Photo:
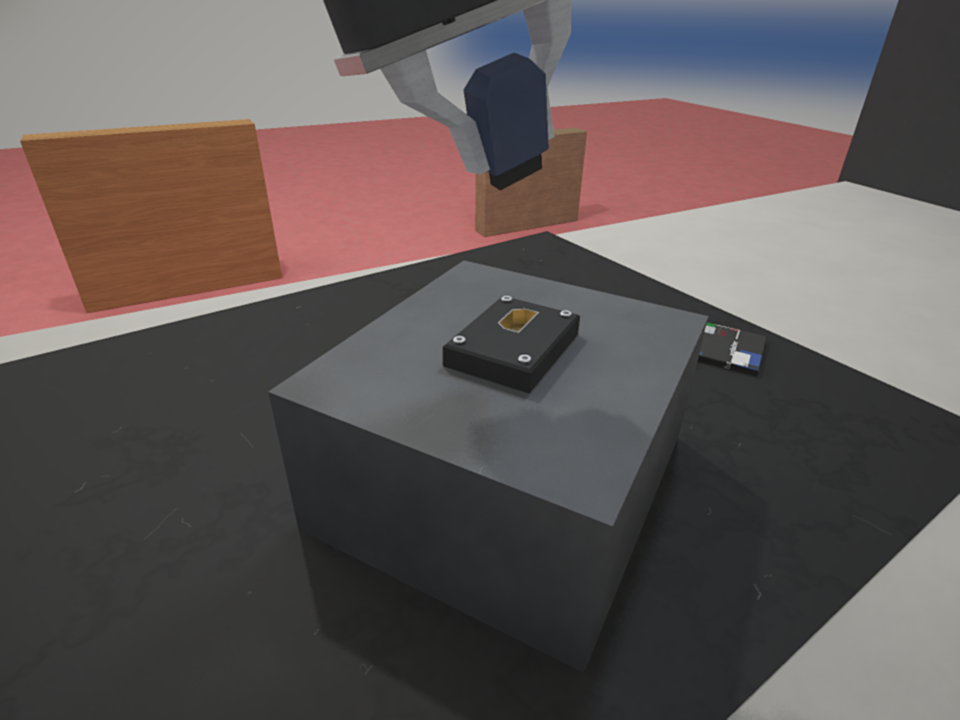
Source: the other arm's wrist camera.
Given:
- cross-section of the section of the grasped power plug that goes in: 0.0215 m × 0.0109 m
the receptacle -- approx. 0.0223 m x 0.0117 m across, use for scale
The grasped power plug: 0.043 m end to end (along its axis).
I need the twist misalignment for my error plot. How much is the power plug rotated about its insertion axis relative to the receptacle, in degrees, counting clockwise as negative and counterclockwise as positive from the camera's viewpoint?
-26.5°
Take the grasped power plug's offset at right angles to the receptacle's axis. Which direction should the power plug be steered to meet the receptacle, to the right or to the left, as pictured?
It should be steered to the right.
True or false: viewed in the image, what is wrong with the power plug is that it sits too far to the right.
False
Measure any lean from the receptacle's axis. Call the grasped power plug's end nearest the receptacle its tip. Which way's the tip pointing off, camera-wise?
Away from the camera.
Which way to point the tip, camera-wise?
Toward the camera.
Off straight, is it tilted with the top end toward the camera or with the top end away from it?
Top toward
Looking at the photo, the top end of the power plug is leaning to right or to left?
left
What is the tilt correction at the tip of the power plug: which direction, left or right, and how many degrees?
Left, 6.9°
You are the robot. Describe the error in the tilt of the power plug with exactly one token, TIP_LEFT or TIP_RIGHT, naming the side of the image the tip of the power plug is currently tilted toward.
TIP_RIGHT
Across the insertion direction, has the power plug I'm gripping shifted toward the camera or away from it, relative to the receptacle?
It has shifted toward the camera.
